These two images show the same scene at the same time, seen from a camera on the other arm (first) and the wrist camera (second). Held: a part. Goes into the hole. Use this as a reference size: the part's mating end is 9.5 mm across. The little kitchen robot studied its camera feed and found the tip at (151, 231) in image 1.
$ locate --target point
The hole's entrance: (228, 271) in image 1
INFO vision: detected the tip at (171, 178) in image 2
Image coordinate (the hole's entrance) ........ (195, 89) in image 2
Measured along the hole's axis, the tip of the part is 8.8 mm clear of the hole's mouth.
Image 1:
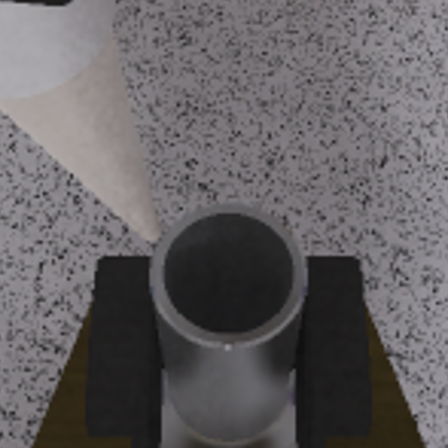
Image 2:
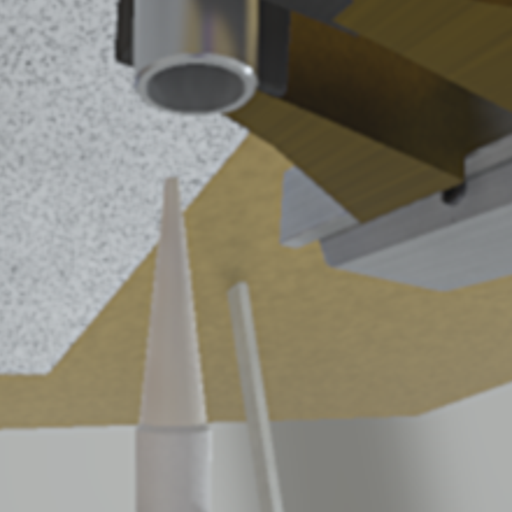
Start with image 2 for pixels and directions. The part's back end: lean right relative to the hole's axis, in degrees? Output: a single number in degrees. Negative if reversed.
1
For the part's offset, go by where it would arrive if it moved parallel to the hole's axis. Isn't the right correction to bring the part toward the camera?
Yes
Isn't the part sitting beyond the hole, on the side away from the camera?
Yes
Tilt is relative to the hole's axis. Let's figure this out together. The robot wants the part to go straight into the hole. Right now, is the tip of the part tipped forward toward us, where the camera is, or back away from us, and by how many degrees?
Forward toward us, 10 degrees.
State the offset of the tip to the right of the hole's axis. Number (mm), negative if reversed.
-3
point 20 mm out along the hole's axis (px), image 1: (228, 168)
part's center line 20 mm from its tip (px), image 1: (90, 128)
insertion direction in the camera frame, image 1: [0.00, 0.53, 0.85]
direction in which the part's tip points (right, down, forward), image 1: [0.15, 0.45, 0.88]
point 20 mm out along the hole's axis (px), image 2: (194, 248)
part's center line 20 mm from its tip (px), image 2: (172, 328)
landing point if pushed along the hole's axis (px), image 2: (172, 112)
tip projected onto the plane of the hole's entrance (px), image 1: (157, 271)
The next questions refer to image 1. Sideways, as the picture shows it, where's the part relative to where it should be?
Too far left
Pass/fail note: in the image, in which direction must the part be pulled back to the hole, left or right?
Right
